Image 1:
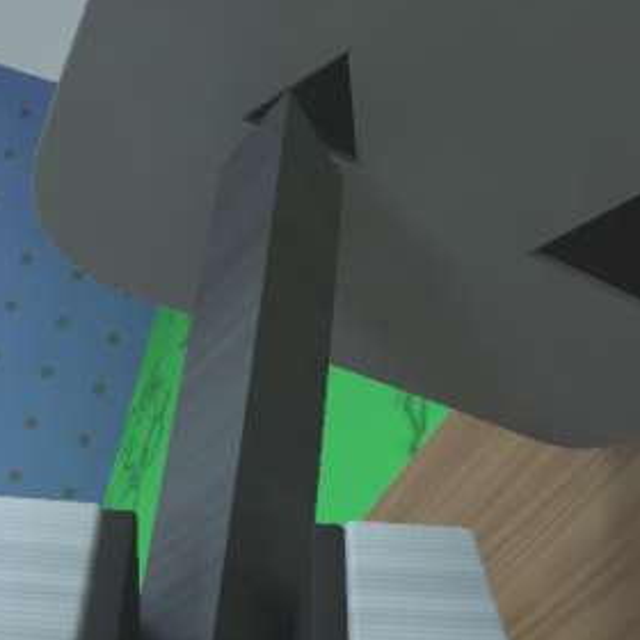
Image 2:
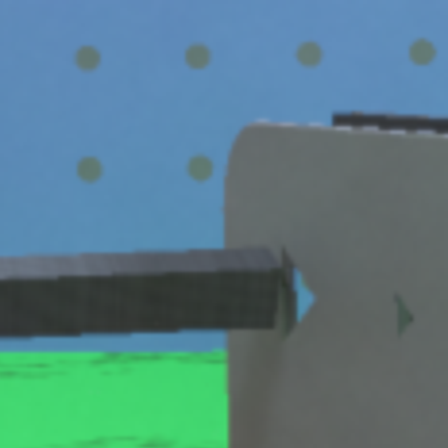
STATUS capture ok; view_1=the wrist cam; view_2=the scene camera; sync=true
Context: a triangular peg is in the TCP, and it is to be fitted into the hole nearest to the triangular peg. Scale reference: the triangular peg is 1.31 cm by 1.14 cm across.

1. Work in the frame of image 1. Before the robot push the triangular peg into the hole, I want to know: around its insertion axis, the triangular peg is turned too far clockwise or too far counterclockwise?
Too far counterclockwise

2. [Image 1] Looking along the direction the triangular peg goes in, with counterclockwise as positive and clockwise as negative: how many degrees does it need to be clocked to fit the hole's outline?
-19°
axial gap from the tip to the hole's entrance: 1.4 mm
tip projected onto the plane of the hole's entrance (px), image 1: (284, 139)

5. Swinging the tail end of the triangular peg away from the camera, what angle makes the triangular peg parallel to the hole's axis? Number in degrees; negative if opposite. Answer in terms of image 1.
-11

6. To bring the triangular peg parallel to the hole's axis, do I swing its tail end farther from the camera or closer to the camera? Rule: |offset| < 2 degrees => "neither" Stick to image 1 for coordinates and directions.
closer
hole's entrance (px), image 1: (316, 115)

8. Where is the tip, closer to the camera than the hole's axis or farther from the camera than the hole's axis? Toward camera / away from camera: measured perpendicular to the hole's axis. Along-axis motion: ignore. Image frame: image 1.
farther

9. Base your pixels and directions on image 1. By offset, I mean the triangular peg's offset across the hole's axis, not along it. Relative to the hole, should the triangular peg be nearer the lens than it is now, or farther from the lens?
Nearer
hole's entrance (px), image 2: (293, 294)
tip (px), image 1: (284, 145)
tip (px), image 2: (275, 281)
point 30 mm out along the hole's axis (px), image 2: (107, 304)
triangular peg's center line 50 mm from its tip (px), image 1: (225, 577)

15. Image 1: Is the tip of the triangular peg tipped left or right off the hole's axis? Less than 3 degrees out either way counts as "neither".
right

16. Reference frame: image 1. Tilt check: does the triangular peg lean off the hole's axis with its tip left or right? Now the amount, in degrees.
right, 5 degrees
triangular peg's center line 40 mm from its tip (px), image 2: (15, 290)
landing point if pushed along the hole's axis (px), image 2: (283, 280)
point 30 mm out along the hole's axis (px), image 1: (325, 279)

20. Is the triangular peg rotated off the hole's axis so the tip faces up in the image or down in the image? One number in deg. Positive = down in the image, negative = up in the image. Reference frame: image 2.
1

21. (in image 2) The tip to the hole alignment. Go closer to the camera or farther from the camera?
closer

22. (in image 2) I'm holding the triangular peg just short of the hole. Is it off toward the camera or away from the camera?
It's off away from the camera.
